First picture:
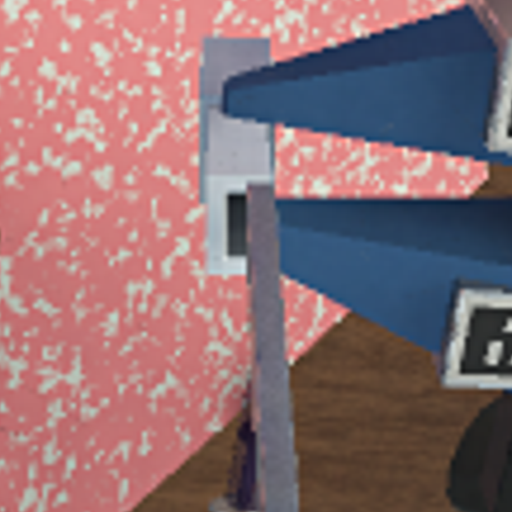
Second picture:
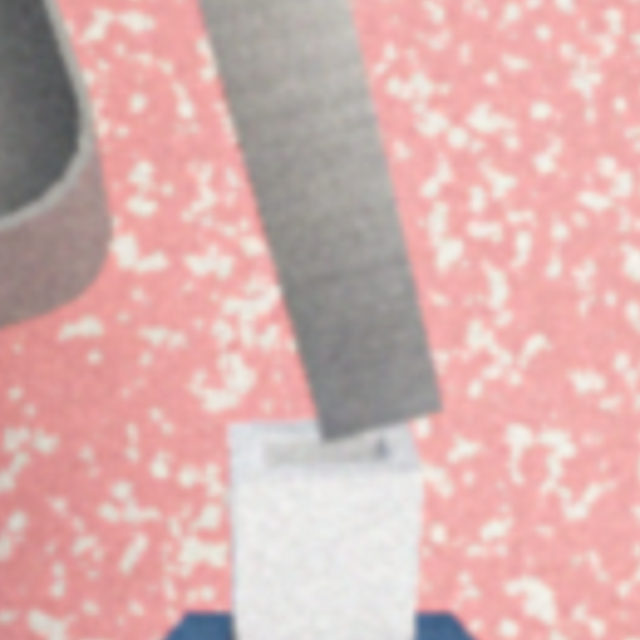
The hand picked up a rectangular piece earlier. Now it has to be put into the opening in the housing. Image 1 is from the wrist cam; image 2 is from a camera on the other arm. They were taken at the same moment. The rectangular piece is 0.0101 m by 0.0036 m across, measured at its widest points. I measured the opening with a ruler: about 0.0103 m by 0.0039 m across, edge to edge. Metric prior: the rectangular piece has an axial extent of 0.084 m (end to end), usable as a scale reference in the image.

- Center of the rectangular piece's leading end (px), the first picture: (259, 212)
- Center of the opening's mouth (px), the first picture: (238, 226)
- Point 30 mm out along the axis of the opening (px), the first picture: (241, 336)
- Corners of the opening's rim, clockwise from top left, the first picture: (225, 192), (253, 192), (252, 259), (224, 259)
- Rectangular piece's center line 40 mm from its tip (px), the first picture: (273, 438)
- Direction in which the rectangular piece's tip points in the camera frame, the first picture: [0.00, -0.57, 0.82]
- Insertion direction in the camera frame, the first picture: [0.02, -0.35, 0.94]
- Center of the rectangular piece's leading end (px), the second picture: (381, 416)
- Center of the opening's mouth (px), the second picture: (323, 448)
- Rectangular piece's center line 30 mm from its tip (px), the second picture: (293, 77)
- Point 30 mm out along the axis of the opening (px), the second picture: (328, 110)
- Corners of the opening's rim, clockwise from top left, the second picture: (259, 438), (381, 431), (388, 457), (262, 465)
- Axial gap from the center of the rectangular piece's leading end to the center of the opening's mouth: 5 mm
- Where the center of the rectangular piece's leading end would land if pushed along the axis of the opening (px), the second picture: (379, 463)
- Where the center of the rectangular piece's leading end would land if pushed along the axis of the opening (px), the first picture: (258, 198)

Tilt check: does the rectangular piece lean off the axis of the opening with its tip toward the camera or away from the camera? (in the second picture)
Away

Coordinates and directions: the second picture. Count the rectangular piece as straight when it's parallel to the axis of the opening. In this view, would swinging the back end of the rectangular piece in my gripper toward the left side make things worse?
Yes

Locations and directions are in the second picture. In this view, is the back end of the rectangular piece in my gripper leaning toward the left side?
Yes

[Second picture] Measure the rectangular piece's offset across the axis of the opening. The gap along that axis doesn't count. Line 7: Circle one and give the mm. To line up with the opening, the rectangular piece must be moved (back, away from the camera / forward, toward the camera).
Back, away from the camera, 2 mm

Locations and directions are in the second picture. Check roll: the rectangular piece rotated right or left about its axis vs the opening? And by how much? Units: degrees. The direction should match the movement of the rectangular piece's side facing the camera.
0 degrees

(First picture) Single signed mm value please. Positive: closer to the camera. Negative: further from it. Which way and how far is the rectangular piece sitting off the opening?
4

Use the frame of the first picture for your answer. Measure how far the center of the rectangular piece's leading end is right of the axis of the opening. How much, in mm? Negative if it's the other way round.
3

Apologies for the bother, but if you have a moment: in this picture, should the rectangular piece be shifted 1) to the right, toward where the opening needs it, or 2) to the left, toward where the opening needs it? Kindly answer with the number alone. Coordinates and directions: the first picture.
2
